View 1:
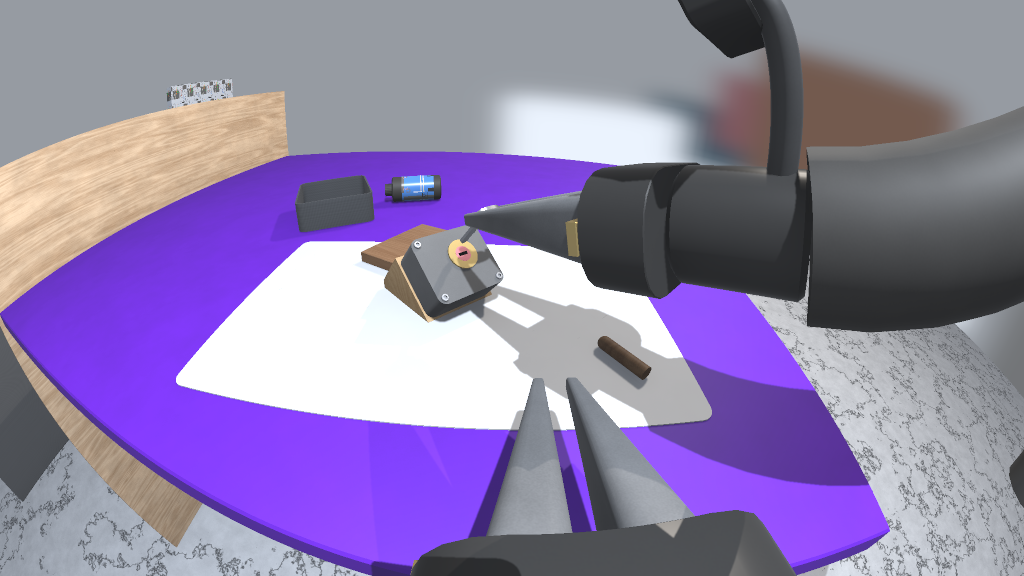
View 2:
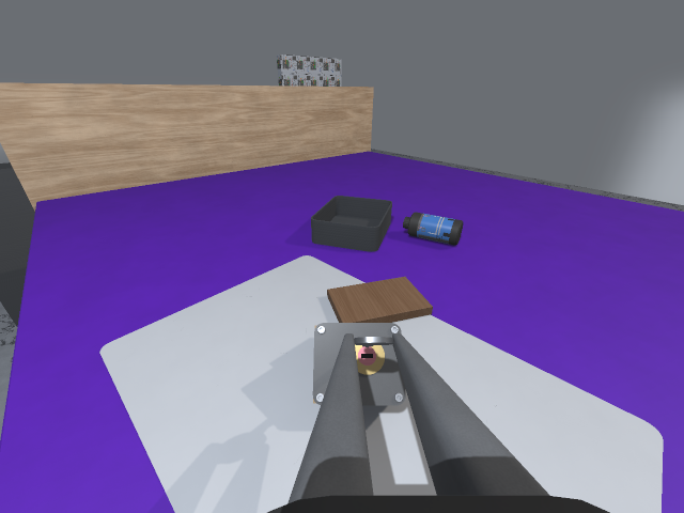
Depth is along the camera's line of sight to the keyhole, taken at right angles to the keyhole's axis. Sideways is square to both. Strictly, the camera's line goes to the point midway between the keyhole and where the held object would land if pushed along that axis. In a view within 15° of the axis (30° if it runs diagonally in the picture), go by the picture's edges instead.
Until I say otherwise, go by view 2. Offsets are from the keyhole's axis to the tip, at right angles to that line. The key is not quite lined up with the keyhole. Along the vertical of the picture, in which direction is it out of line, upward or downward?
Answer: Upward
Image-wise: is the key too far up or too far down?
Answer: Too far up
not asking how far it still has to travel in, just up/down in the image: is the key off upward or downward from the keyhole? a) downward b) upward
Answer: b
